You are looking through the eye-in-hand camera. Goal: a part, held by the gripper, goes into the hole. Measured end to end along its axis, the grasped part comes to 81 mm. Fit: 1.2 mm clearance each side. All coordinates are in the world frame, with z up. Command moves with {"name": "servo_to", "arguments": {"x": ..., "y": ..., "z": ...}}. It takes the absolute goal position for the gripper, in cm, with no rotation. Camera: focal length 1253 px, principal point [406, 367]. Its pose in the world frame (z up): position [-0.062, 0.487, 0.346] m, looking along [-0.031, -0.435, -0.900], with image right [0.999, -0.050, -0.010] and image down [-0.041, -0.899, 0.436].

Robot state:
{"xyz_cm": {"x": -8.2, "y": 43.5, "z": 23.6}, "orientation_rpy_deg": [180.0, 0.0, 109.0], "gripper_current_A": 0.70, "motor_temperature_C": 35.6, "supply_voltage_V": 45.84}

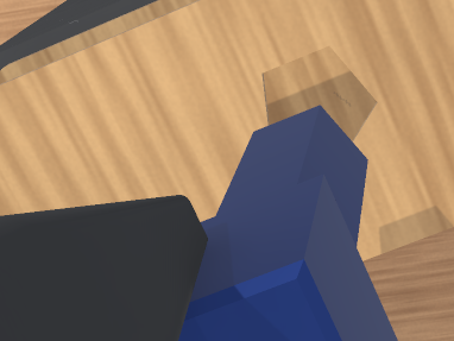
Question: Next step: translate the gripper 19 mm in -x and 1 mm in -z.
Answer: {"name": "servo_to", "arguments": {"x": -10.1, "y": 43.5, "z": 23.5}}
